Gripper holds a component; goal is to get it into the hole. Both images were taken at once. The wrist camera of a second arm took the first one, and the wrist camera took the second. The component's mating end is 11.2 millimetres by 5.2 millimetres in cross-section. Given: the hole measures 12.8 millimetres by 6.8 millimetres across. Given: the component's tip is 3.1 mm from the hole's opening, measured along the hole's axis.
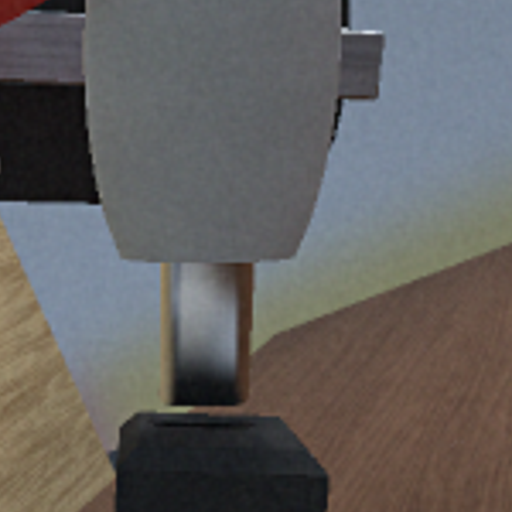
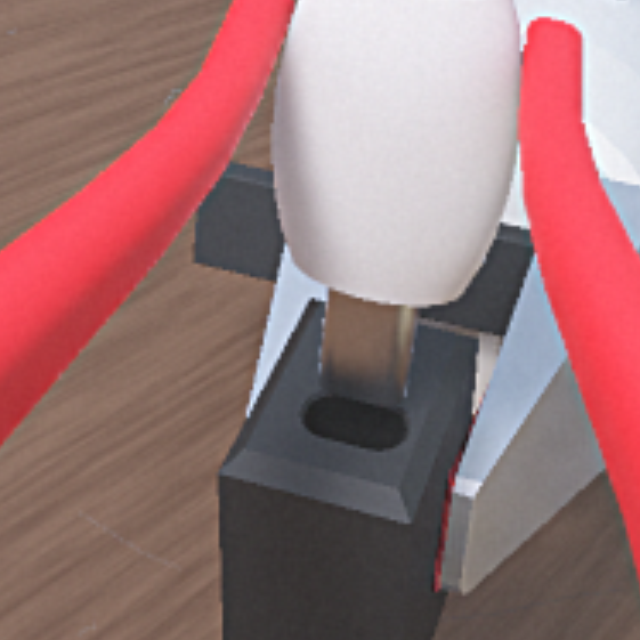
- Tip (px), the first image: (204, 400)
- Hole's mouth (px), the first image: (201, 422)
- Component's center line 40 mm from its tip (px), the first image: (213, 34)
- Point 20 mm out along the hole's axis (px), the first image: (209, 257)
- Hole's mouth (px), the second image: (355, 419)
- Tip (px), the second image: (361, 387)
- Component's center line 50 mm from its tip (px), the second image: (409, 22)
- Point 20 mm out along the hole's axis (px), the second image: (360, 297)
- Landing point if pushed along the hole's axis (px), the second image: (361, 405)
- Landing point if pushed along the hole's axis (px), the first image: (202, 425)
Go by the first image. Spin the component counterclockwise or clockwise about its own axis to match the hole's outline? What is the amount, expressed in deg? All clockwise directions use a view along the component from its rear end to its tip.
Clockwise, 2.5 deg
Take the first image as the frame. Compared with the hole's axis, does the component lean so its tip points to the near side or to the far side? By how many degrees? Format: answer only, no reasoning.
Far side, 7.4 deg
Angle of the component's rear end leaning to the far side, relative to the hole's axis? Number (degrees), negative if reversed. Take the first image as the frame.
-7.4
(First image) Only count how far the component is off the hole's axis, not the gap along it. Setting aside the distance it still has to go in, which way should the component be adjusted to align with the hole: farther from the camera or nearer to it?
Farther
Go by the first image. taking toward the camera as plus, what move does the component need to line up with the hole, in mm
-2.4 mm
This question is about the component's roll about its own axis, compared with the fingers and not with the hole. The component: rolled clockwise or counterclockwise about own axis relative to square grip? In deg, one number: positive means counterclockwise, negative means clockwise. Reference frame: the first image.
-8.0
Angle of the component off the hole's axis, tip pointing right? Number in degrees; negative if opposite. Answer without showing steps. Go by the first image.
1.6
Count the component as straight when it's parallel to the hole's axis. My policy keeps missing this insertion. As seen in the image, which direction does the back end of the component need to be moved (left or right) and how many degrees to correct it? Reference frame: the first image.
Right, 1.6 degrees
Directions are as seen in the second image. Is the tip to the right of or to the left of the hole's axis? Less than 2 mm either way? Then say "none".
none
